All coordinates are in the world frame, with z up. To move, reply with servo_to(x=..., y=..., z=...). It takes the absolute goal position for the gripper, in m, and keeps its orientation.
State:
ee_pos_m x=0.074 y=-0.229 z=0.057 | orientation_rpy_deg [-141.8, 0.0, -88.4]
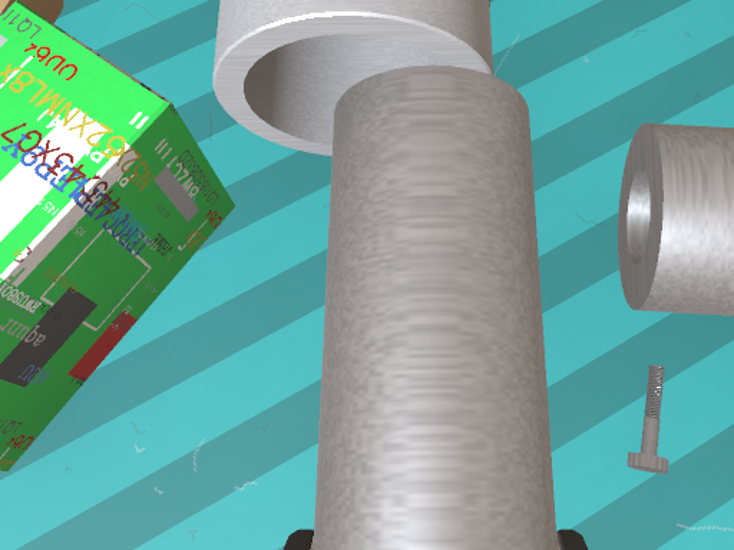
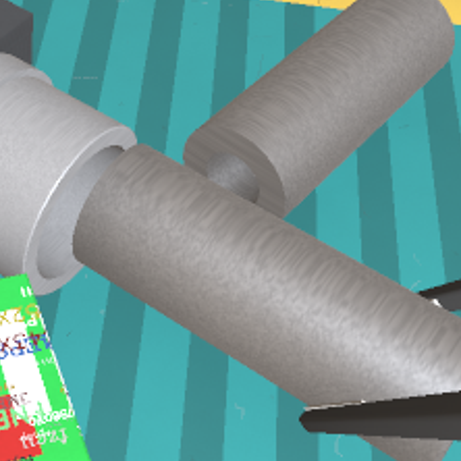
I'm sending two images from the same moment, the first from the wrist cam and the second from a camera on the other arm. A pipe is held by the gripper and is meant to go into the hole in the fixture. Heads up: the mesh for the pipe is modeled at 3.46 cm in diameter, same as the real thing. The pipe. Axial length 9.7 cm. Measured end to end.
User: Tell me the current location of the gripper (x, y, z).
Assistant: x=0.074 y=-0.229 z=0.057
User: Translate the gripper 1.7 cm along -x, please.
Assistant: servo_to(x=0.057, y=-0.229, z=0.057)
